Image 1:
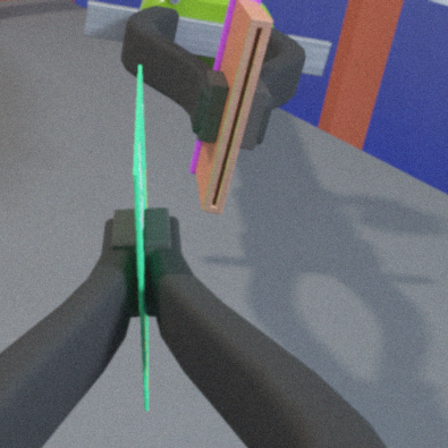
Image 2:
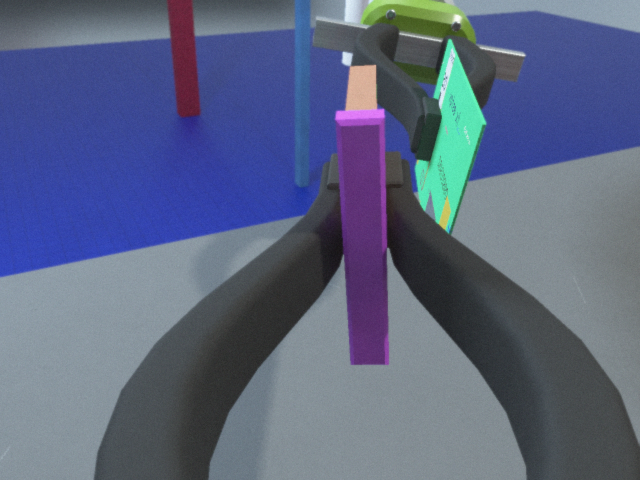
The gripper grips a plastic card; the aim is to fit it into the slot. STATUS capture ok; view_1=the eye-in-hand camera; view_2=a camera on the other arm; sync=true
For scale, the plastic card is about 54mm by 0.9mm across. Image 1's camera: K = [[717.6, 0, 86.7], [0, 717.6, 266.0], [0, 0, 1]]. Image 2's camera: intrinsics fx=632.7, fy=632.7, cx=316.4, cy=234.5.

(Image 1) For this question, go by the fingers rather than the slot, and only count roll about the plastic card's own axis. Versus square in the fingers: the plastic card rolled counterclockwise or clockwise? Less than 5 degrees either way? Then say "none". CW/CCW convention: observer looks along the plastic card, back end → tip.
none
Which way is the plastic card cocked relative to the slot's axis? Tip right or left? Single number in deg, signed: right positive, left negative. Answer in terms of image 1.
0
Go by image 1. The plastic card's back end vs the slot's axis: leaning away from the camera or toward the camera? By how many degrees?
0 degrees
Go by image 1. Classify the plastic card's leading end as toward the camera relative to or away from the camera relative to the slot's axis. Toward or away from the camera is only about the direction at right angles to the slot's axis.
Away
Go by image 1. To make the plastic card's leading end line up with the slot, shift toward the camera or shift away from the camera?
Toward
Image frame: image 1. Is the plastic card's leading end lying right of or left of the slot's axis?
Left
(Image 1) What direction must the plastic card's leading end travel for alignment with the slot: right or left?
Right
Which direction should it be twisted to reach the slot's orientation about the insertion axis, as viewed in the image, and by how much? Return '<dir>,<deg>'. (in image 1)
clockwise,13
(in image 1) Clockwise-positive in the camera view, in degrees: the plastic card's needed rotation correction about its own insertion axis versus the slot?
13°
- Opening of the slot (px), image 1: (235, 123)
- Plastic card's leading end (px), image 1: (143, 155)
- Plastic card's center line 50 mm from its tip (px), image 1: (142, 225)
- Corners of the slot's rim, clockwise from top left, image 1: (256, 31), (261, 32), (216, 203), (212, 203)
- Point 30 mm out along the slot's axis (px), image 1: (247, 158)
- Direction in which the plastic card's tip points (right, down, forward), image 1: [0.07, -0.47, 0.88]
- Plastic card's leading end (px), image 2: (456, 213)
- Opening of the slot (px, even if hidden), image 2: (366, 174)
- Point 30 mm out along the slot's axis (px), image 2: (367, 132)
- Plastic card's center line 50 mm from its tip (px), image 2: (440, 143)
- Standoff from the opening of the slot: 2.0 mm
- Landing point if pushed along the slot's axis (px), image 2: (457, 216)
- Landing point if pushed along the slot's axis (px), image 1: (143, 153)
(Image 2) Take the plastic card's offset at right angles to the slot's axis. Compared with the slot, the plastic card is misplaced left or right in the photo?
Right
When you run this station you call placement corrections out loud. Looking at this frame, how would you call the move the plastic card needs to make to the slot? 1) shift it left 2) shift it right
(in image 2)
1
